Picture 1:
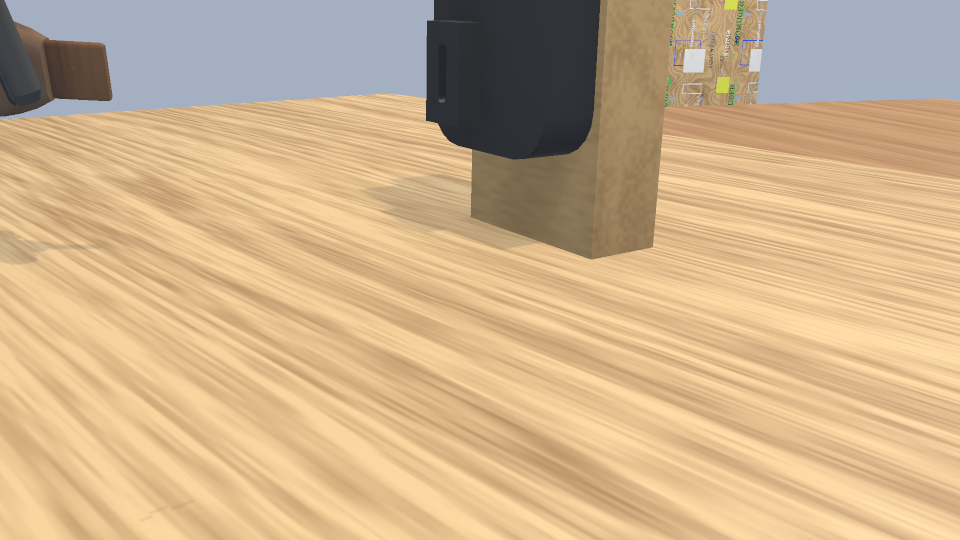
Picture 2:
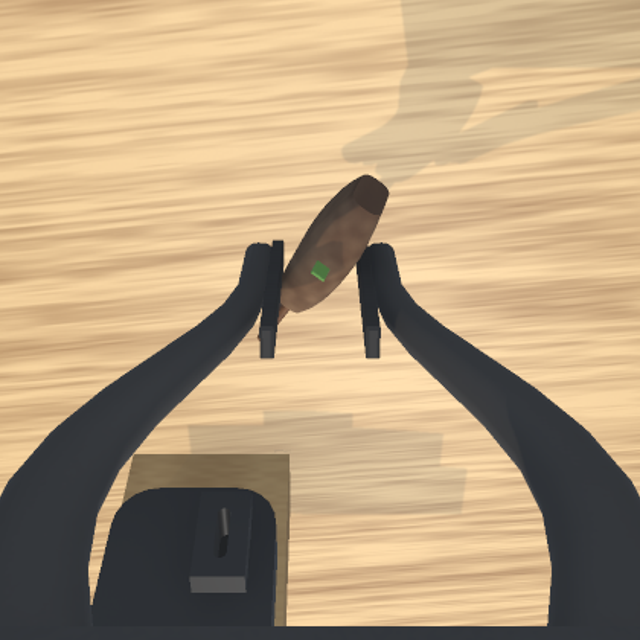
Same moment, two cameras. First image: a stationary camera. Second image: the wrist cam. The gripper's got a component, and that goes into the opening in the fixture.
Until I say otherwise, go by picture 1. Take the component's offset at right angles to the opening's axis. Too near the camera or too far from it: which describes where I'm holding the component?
Too far from it.
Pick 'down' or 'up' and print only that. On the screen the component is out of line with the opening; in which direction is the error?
up
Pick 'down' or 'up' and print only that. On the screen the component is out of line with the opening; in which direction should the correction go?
down
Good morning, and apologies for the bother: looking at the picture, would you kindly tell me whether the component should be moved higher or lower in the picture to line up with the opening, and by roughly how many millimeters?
Lower, by 2.3 mm
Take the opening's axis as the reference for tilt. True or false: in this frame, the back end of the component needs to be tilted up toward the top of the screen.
False
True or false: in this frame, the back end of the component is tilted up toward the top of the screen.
True
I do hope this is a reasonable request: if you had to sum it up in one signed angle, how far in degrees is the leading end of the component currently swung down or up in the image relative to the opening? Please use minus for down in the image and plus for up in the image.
-5°
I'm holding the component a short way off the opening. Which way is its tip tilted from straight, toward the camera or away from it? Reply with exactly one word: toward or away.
toward
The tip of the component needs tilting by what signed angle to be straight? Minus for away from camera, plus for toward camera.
-31°
